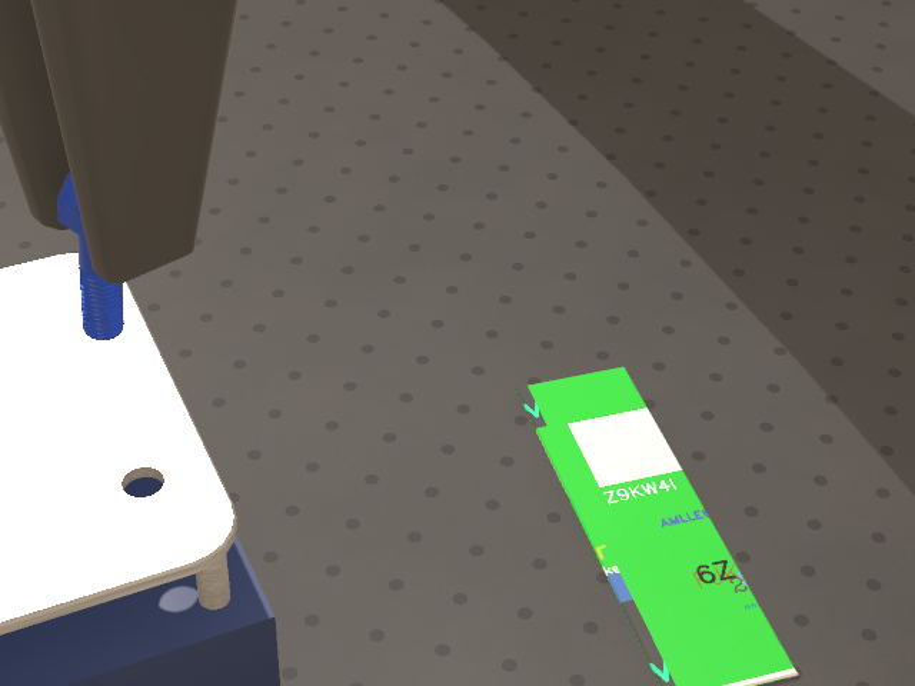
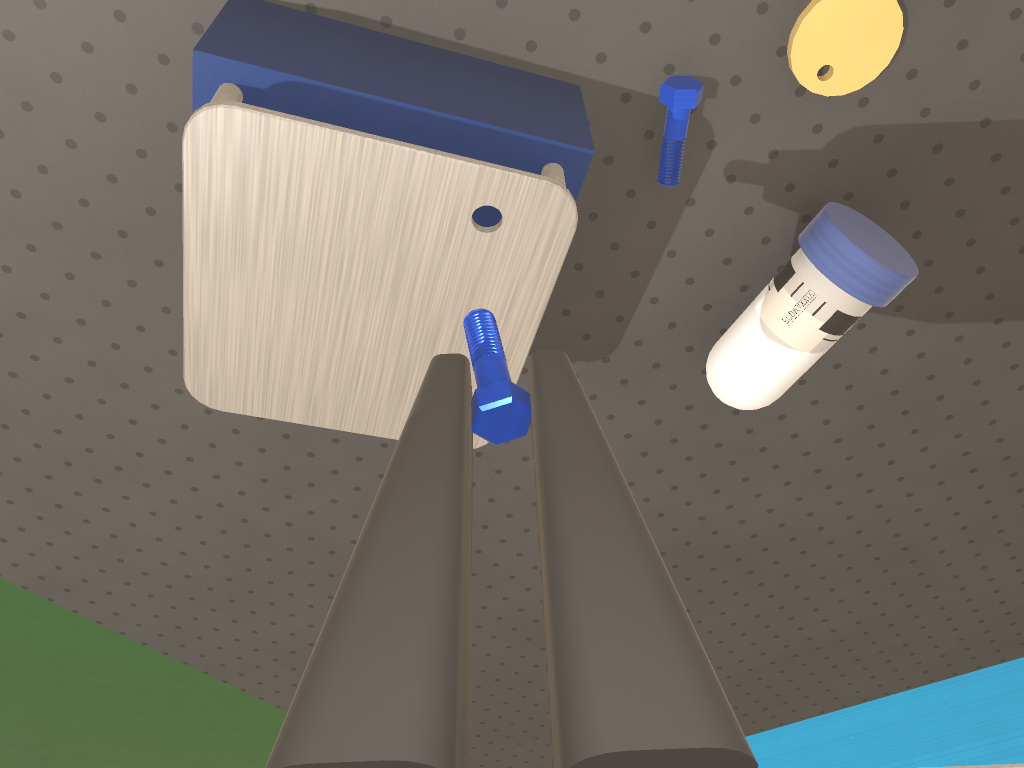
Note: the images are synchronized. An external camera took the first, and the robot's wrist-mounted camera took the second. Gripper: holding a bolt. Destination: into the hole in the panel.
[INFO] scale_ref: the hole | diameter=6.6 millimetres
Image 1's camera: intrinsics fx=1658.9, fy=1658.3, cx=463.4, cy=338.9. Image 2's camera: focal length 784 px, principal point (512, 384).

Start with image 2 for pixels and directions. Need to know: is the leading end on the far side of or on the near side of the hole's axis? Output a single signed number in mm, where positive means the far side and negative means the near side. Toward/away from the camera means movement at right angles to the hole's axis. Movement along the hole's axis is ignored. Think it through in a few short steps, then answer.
Image 2: leading end at (479, 320), hole at (487, 219)
Image 1: leading end at (103, 326), hole at (142, 482)
Let g be the gap along the axis, d the offset away from image 2's camera, and s the offset to the right in image 2
s ≈ -1.6 mm
In image 2 it looks 18.1 mm out along the axis: 0.52 g + 0.85 d + 0.01 s = 18.1
In image 1 it looks 22.8 mm out along the axis: 0.7 g - 0.3 d - 0.65 s = 22.8
Solving: g = 31.9 mm, d = 1.8 mm
So: 1.8
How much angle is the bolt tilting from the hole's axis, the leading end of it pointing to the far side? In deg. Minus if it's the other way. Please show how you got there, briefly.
If it were straight, the bolt would be seen about 39° from end-on
It's seen about 38° from end-on
Its rear end leans 39 - 38 = 1° to the near side, so its leading end points to the far side
So: 1
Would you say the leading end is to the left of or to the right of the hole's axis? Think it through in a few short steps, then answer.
Leading end at (479, 320), hole at (487, 219)
Gap along the axis ≈ 31.9 mm
Pushed straight in, it lands at (479, 226)
Its miss has a component of 7.7 px left
Scale that way ≈ 4.74 px/mm
Offset = 7.7 / 4.74 = 1.6 mm
So: left
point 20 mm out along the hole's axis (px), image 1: (129, 388)
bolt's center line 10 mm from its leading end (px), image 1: (101, 277)
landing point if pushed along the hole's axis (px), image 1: (127, 481)
